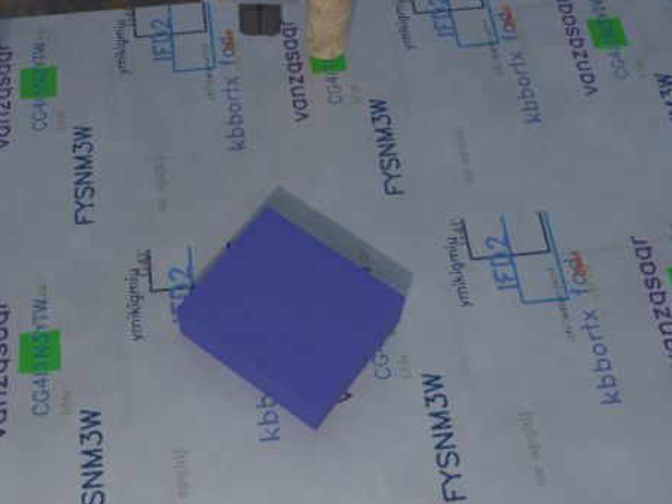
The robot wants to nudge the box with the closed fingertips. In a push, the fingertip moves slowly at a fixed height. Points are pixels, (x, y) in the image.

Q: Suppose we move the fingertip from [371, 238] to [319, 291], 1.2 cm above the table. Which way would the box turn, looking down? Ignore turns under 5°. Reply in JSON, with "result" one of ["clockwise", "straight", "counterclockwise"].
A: {"result": "straight"}
